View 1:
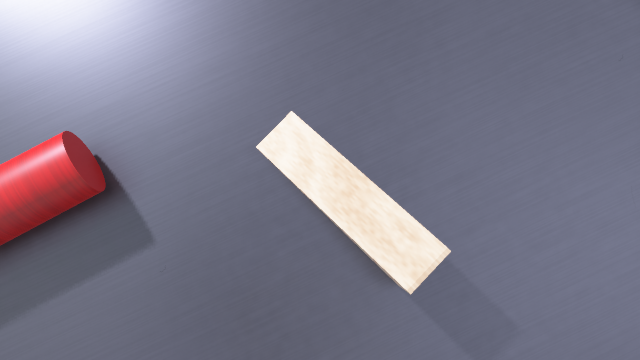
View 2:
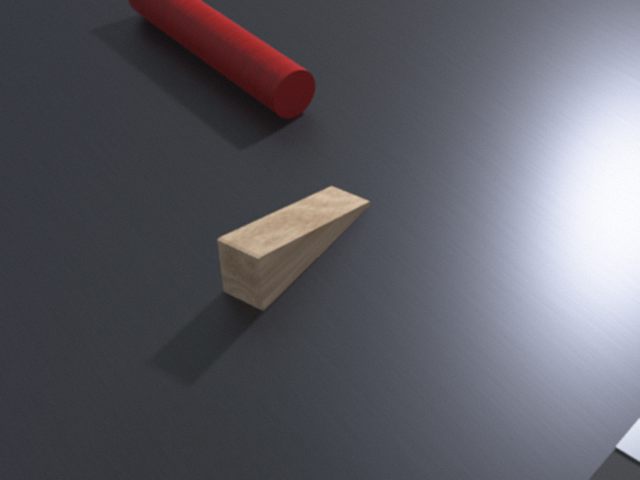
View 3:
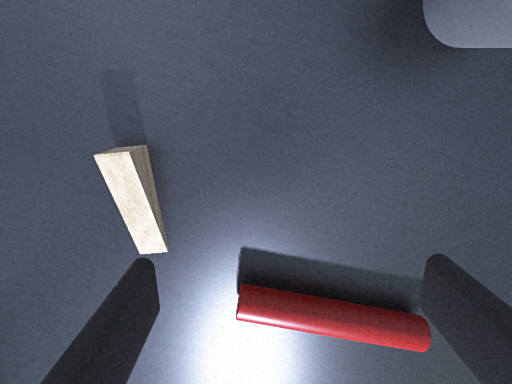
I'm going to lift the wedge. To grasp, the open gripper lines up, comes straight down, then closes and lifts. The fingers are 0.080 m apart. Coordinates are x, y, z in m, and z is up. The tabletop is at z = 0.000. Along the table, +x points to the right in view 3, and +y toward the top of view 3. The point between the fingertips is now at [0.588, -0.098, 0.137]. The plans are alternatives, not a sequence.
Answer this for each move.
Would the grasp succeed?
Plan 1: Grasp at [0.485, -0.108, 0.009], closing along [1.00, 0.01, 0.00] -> Yes
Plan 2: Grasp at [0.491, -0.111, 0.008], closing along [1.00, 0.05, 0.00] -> Yes
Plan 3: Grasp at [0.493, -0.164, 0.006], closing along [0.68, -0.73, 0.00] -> No
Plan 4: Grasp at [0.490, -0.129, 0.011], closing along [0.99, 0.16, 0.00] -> Yes
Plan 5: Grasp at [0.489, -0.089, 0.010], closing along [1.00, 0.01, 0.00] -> Yes
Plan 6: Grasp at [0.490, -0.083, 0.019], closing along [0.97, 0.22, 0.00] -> Yes
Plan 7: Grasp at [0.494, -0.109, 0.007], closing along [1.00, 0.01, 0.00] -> Yes
